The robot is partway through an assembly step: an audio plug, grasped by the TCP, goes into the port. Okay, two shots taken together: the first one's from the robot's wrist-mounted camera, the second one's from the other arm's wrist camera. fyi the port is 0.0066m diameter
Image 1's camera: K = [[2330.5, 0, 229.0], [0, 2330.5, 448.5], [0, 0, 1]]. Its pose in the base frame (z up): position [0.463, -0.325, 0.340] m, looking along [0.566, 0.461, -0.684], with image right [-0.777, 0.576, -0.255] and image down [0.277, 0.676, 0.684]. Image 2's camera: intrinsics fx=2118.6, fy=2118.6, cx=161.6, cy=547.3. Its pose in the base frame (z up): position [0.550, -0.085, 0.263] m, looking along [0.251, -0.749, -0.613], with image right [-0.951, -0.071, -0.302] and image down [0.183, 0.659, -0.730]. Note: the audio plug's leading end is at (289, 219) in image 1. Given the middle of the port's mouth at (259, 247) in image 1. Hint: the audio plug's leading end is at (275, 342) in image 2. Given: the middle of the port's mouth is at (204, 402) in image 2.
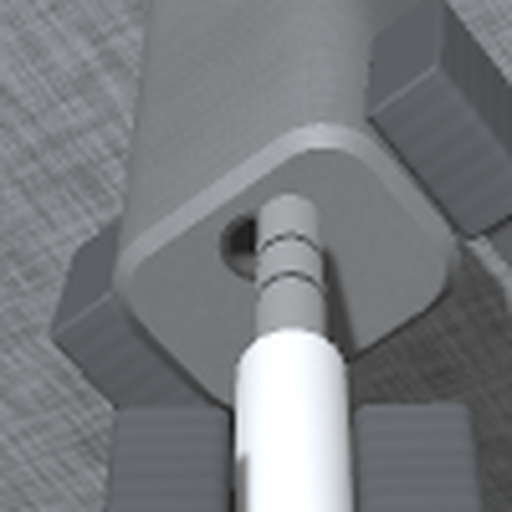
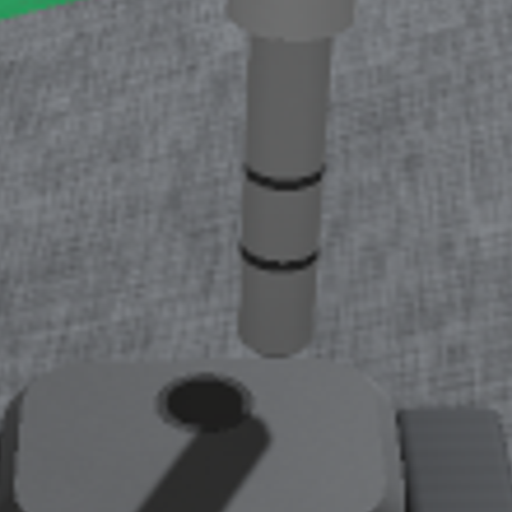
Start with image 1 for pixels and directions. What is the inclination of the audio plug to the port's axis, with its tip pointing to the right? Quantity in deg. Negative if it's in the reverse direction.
-1

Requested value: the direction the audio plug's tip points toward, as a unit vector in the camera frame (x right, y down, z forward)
[0.01, -0.55, 0.83]

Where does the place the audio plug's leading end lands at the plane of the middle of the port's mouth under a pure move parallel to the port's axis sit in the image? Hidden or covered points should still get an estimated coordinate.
(289, 198)

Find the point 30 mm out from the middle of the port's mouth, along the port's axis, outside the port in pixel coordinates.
(253, 412)

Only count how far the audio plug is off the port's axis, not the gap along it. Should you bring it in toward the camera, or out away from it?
Out away from it

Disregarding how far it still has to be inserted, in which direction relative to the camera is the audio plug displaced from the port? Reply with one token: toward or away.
toward

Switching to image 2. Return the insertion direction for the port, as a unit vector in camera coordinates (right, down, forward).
[0.02, 0.75, 0.66]

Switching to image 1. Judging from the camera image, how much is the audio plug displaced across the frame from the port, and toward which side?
3.0 mm toward the right

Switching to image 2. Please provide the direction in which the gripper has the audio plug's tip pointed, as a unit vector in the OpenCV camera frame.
[-0.01, 0.76, 0.65]

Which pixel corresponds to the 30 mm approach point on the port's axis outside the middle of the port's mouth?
(200, 83)

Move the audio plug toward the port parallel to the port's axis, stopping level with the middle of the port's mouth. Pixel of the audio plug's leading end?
(274, 383)

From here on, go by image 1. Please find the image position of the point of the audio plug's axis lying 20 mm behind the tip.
(290, 320)

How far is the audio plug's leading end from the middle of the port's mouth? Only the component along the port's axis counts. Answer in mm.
4.2 mm

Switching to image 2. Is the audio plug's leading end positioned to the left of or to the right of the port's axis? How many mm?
5.9 mm right

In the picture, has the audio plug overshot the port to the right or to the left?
It has overshot to the right.
